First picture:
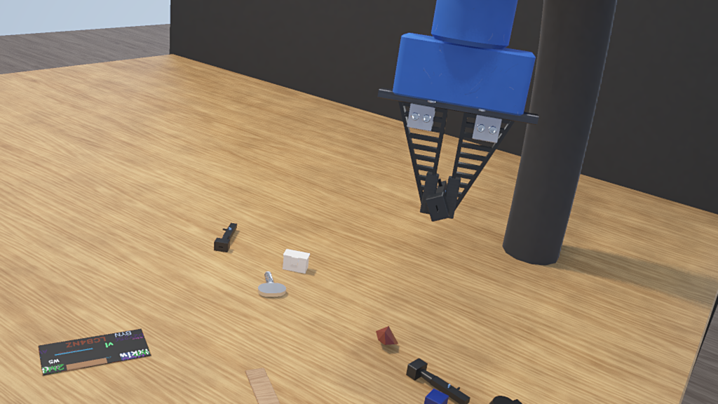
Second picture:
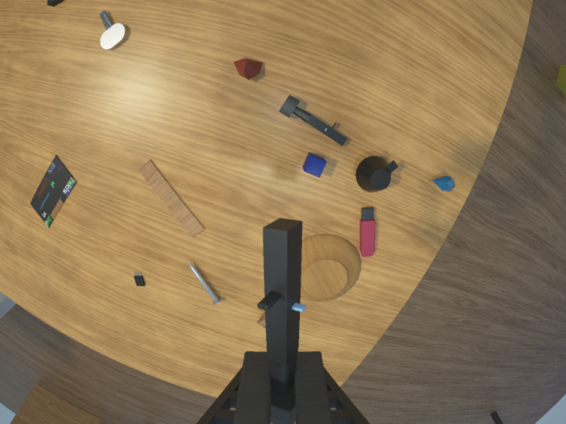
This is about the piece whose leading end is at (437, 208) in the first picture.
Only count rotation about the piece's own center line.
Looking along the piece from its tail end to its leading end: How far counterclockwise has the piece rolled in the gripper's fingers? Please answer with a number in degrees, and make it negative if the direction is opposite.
-26

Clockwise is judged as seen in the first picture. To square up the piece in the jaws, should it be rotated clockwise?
yes

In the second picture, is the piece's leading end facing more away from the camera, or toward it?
away

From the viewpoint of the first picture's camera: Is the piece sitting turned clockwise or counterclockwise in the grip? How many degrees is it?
26° counterclockwise
